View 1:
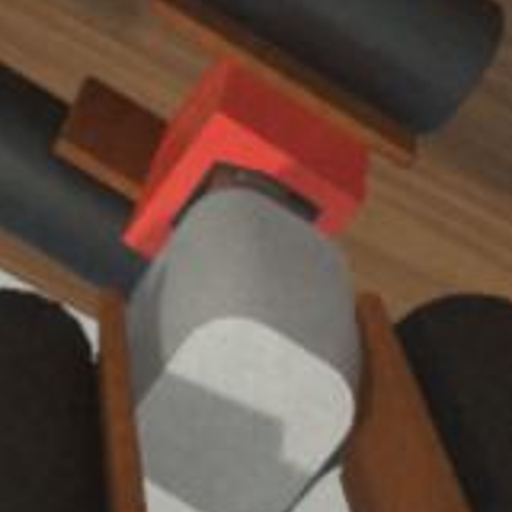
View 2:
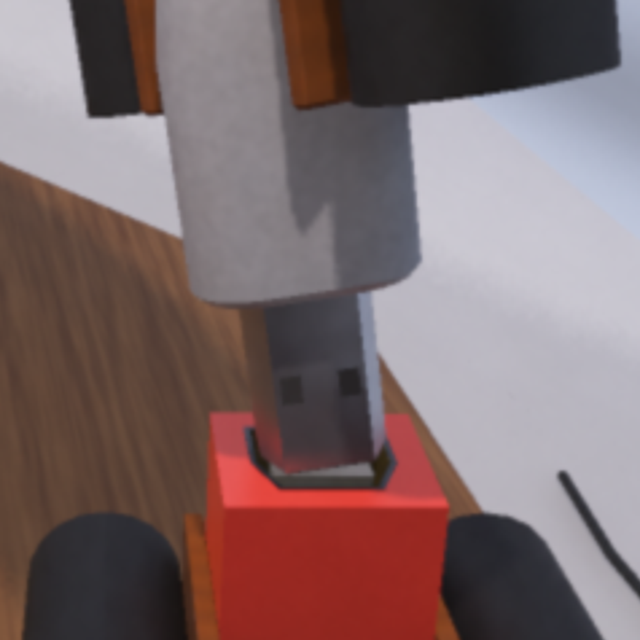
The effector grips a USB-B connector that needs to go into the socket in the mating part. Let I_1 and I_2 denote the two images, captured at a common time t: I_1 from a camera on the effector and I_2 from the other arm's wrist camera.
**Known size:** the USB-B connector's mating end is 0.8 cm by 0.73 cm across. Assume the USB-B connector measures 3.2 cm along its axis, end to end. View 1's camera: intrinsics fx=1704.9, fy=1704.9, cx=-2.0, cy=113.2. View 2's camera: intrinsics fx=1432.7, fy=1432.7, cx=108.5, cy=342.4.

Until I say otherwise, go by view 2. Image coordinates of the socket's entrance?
(321, 457)
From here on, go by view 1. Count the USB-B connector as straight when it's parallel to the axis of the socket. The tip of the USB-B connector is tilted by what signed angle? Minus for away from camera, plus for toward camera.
-8°
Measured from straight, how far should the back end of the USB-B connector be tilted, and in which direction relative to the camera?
8°, away from the camera
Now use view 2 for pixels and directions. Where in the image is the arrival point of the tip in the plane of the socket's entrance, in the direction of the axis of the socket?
(321, 456)
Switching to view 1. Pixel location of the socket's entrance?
(240, 222)
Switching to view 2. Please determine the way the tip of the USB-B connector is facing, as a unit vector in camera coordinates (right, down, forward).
[0.16, 0.92, 0.35]
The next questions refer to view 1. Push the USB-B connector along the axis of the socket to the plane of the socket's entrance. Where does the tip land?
(240, 222)
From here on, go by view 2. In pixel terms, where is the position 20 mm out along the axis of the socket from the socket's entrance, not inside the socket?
(343, 155)
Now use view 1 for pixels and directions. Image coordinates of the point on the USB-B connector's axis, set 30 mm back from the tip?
(238, 411)
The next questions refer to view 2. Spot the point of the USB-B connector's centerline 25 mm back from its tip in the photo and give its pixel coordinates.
(276, 58)
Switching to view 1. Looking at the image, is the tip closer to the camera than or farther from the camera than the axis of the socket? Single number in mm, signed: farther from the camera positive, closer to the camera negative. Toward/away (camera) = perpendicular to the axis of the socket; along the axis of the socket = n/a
0.0
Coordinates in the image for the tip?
(239, 227)
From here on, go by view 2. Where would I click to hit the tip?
(322, 445)
